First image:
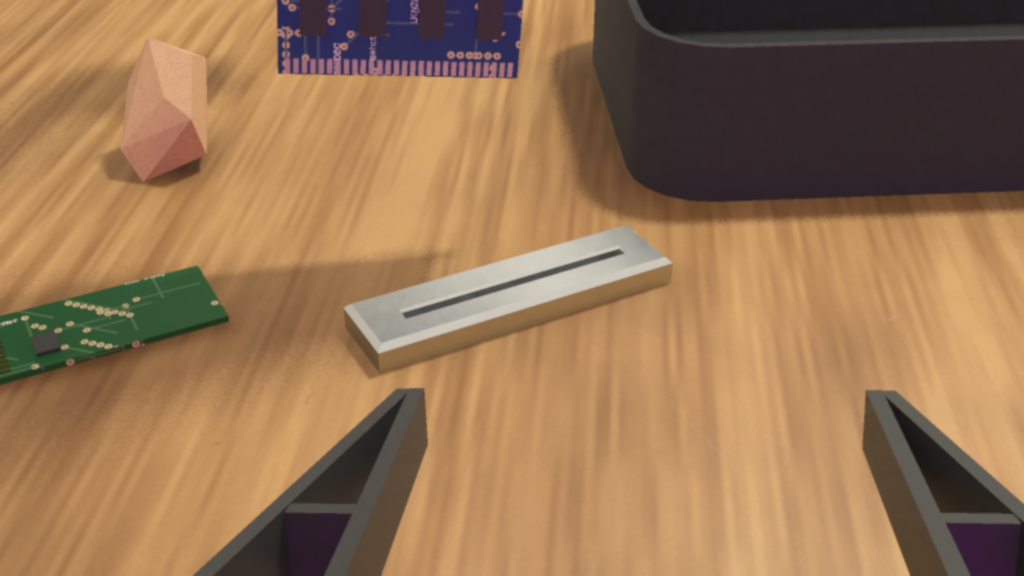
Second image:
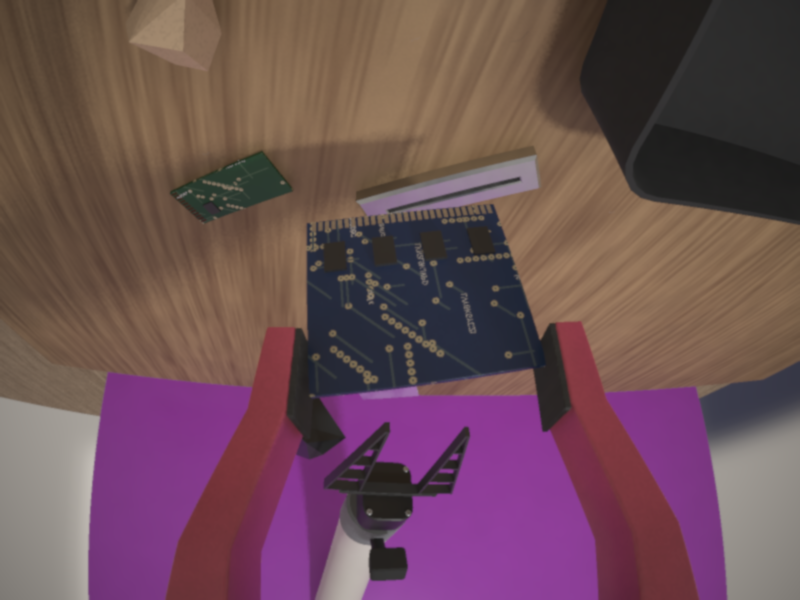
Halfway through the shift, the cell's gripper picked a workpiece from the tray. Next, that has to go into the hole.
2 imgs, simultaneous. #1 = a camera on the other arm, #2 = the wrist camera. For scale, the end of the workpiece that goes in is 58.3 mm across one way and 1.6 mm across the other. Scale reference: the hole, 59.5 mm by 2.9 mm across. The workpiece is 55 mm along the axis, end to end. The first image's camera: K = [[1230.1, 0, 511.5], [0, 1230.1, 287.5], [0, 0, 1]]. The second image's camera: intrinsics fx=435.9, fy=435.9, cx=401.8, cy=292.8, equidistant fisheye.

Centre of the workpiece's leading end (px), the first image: (399, 75)
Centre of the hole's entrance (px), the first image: (517, 280)
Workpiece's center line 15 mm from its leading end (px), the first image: (401, 15)
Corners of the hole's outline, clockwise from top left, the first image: (401, 310), (619, 246), (625, 251), (407, 316)
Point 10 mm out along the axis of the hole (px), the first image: (517, 244)
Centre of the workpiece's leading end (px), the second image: (401, 213)
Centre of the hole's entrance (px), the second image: (452, 195)
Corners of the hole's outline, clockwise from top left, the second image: (386, 210), (520, 177), (520, 181), (389, 214)
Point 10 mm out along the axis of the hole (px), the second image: (455, 213)
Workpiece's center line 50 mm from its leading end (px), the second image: (428, 363)
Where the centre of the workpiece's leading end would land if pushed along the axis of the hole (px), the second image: (396, 132)
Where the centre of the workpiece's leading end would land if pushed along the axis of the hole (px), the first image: (406, 213)
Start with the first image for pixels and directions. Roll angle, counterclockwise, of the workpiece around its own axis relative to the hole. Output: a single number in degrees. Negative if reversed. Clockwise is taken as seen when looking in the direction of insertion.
-19.3
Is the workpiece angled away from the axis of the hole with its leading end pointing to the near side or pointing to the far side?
Near side
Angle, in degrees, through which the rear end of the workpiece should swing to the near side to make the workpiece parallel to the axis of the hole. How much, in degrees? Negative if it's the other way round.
4.7
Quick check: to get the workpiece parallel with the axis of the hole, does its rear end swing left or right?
Left
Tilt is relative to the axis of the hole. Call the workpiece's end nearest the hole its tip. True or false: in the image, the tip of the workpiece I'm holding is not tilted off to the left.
False
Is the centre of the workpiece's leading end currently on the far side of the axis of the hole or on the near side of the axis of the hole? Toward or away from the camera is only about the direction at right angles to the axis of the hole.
Far side
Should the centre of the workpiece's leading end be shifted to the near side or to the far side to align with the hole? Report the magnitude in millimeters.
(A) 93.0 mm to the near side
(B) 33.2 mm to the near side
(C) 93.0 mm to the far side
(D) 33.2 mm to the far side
B
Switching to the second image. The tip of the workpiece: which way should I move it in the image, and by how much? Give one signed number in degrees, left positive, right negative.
-5.5°
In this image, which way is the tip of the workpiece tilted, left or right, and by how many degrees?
Left, 5.5 degrees
